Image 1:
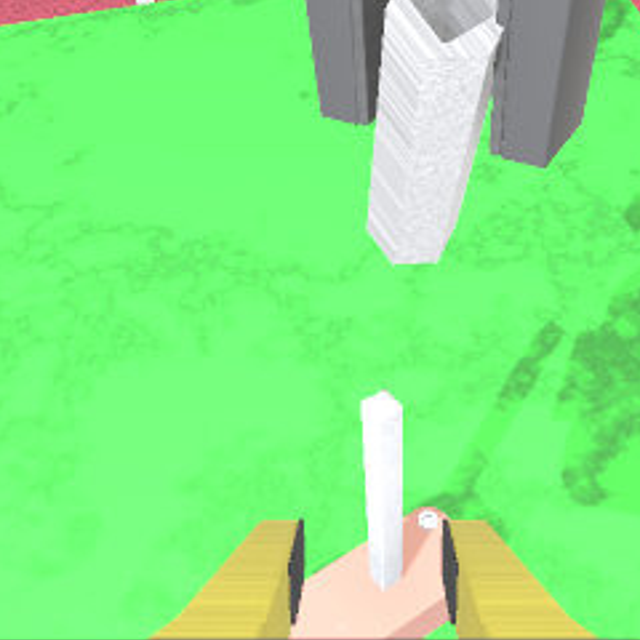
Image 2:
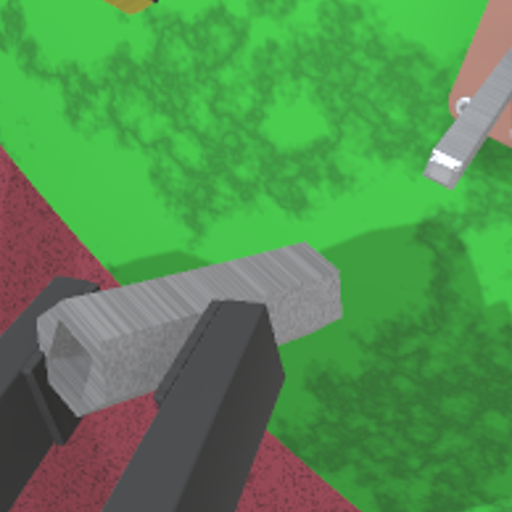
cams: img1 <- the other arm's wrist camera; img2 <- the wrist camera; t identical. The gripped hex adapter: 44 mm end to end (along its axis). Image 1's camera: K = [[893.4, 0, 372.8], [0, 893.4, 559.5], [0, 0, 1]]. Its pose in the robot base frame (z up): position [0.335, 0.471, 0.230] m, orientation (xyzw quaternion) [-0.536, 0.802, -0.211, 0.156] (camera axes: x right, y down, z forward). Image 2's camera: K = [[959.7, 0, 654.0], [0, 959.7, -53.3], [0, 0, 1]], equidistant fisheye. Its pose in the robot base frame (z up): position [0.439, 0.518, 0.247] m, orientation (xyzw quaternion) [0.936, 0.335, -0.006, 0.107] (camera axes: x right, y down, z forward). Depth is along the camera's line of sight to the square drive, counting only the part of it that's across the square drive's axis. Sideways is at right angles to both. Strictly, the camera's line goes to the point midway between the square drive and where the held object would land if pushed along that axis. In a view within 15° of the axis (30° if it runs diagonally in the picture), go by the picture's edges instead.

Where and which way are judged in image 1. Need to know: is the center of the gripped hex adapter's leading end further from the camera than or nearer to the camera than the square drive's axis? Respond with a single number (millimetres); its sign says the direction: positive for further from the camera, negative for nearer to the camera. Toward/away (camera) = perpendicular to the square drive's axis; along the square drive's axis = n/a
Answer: -4.4
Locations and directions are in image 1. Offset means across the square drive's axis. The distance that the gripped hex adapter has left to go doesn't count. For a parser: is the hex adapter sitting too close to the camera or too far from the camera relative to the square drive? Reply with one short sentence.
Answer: It is too close to the camera.
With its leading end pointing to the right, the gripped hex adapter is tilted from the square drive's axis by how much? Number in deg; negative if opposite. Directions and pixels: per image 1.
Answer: -5
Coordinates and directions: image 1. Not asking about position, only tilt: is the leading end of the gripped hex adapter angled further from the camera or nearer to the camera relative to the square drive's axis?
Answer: Further
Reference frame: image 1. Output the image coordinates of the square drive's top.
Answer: x=381, y=400
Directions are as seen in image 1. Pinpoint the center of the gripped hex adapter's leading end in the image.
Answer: x=411, y=228
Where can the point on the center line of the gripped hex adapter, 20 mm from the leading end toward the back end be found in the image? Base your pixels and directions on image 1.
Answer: x=425, y=148
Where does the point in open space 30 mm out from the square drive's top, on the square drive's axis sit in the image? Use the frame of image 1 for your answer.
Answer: x=379, y=285
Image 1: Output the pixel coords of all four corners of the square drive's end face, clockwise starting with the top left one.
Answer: x=363, y=399, x=384, y=387, x=399, y=402, x=379, y=414
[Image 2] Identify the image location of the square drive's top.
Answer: x=441, y=172
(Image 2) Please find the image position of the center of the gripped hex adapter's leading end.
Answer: x=309, y=287
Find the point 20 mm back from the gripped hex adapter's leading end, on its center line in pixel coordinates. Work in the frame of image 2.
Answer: x=215, y=317
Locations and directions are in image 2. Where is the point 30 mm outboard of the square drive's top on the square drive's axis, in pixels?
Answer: x=387, y=250
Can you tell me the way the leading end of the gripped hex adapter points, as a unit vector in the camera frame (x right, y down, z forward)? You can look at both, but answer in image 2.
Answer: [0.32, 0.09, 0.94]
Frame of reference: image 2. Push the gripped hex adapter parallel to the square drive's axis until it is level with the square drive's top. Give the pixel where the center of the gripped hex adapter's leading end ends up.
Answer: x=406, y=163
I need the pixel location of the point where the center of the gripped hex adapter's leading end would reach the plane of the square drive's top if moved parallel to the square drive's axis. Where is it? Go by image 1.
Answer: x=408, y=417
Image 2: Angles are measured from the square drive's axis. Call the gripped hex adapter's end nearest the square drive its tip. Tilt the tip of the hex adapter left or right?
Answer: Left
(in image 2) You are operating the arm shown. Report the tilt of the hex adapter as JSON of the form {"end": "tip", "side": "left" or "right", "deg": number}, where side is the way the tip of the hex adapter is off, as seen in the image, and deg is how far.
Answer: {"end": "tip", "side": "right", "deg": 21}
